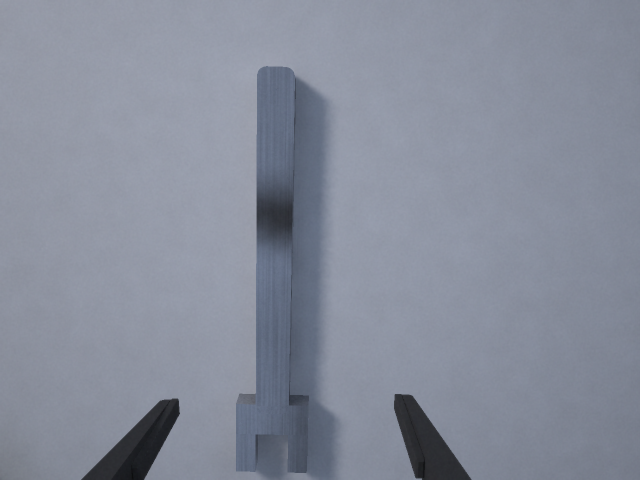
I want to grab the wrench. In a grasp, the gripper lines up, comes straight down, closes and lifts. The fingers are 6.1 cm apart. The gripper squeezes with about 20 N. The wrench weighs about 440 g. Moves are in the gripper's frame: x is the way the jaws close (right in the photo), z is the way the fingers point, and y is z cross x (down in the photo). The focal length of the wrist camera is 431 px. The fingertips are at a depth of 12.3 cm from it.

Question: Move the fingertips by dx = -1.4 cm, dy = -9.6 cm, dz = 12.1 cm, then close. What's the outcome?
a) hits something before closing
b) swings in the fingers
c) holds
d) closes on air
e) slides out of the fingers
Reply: b

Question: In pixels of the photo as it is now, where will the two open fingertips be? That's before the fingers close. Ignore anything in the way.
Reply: (212, 107) and (329, 105)

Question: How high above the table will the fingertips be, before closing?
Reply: 0.6 cm
